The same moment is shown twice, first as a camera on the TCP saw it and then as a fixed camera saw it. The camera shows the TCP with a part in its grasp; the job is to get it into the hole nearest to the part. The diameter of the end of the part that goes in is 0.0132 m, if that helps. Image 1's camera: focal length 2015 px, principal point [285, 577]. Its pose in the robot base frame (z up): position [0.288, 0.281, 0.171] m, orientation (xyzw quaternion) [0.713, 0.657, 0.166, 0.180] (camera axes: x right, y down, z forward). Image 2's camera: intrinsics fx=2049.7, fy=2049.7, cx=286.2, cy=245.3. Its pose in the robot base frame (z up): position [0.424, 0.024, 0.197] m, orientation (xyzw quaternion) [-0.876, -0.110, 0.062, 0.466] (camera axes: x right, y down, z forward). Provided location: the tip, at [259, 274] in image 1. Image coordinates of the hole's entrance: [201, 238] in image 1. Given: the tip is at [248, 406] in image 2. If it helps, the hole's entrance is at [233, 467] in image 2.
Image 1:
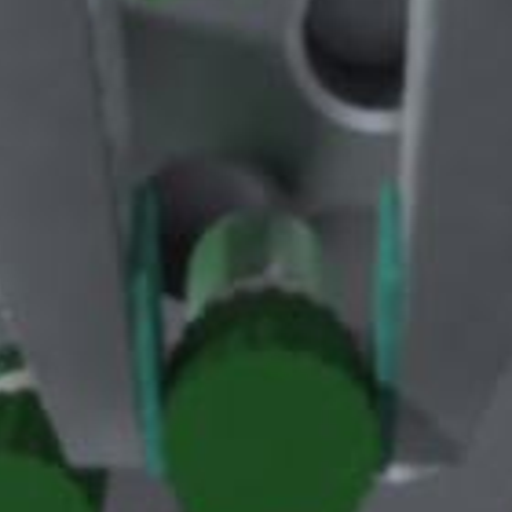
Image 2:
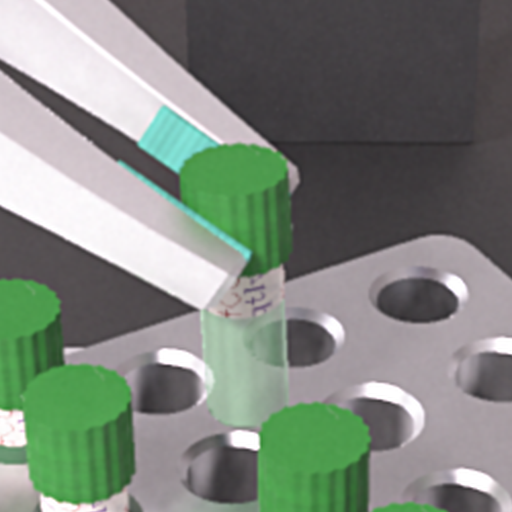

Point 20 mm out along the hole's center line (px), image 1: [193, 312]
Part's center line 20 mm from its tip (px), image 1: [264, 345]
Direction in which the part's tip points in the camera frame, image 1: [-0.03, -0.43, 0.90]
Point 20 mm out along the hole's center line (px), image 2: [230, 368]
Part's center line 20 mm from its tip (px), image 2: [242, 302]
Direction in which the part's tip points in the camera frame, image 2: [0.04, 0.85, 0.52]
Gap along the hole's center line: 8.3 mm
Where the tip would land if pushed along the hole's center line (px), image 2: [249, 446]
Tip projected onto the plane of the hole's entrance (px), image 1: [260, 245]

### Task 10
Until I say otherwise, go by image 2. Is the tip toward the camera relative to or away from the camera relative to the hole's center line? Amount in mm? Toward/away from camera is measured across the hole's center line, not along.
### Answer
5.1 mm away

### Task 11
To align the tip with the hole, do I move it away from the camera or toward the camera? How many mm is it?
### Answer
5.1 mm toward

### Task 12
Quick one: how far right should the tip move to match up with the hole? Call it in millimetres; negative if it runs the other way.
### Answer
-2.7

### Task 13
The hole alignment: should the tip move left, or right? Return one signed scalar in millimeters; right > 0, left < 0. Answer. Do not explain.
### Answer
-2.7

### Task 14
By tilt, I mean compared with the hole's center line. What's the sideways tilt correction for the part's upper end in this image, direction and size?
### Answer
Right, 2°

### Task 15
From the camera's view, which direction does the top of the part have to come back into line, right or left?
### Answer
Right

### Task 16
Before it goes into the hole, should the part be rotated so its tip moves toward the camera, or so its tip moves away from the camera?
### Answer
It should be rotated so its tip moves away from the camera.

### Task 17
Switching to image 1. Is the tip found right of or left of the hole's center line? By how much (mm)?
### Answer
5.8 mm right

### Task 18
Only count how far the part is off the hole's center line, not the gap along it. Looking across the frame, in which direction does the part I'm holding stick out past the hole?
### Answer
To the right.
